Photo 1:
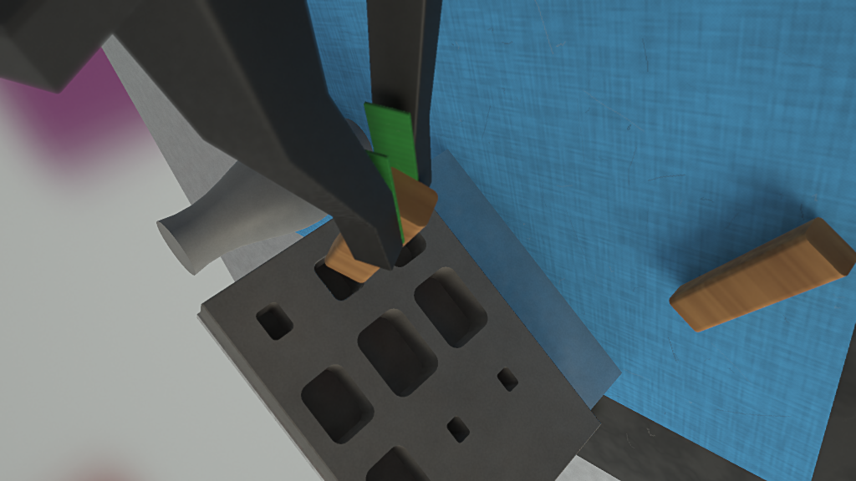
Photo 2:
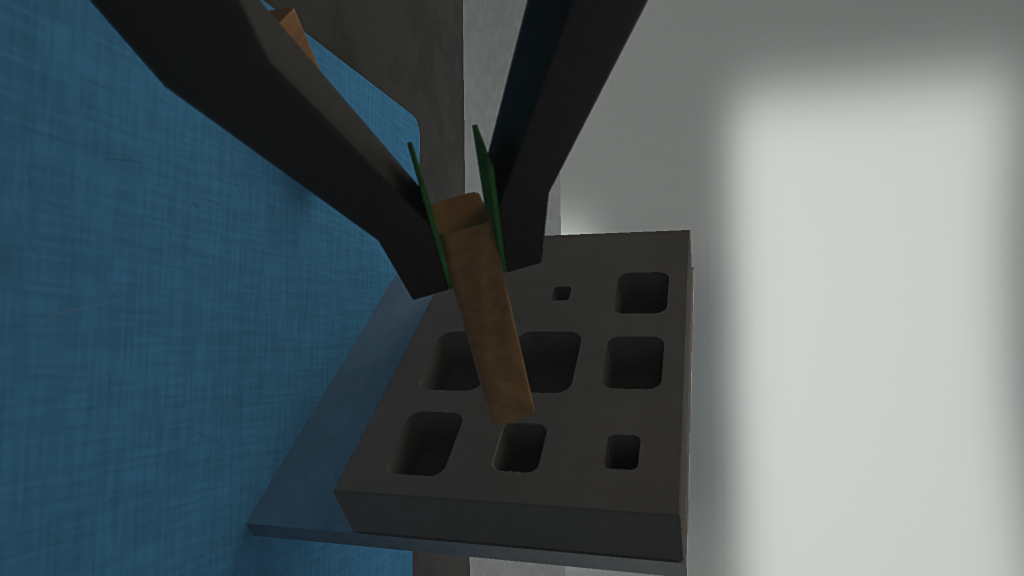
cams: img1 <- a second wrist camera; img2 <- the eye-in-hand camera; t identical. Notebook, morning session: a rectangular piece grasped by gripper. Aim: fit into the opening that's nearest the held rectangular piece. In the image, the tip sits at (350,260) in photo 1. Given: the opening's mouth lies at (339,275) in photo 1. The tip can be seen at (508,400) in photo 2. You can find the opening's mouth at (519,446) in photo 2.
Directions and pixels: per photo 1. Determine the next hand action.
Turn the rectangular piece 27° clockwise, as seen from its back end. Then guide it straight in.
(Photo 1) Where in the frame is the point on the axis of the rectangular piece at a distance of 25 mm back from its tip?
(371,235)
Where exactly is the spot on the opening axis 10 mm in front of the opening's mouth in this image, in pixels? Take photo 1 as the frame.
(345,267)
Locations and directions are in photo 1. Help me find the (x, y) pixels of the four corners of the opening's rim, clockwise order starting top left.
(311,266), (338,247), (366,283), (339,303)
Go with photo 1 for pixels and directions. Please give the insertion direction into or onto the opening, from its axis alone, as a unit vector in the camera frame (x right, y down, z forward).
[-0.37, 0.30, 0.88]
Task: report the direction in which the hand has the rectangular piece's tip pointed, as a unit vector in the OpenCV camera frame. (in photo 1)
[-0.37, 0.30, 0.88]
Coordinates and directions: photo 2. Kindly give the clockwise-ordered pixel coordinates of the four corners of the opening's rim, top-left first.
(504,423), (547,424), (536,472), (490,469)
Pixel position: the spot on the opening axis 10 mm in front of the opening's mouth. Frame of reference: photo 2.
(513,421)
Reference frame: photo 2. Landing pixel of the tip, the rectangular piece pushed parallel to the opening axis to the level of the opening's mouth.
(520,448)
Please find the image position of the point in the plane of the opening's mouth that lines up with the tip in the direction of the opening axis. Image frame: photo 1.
(337,274)
